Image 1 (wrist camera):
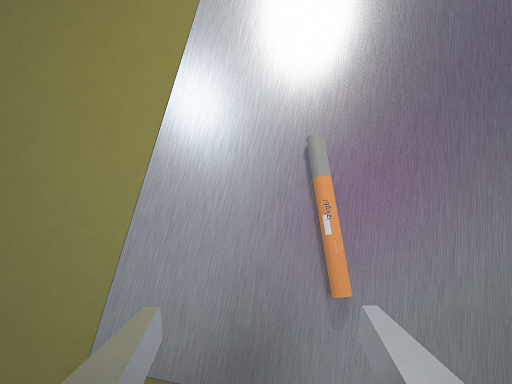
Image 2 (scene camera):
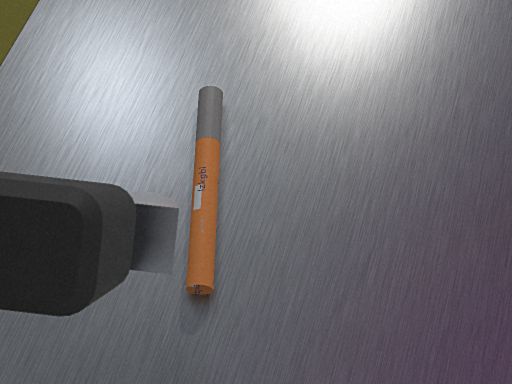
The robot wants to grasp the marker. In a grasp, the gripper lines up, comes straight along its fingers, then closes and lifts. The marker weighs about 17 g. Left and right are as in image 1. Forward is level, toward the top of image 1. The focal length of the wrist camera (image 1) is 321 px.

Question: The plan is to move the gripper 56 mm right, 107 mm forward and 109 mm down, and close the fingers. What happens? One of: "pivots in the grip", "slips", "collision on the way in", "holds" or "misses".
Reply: holds

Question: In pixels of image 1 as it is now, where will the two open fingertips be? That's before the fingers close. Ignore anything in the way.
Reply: (272, 179) and (374, 178)

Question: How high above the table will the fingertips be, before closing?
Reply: 11 mm
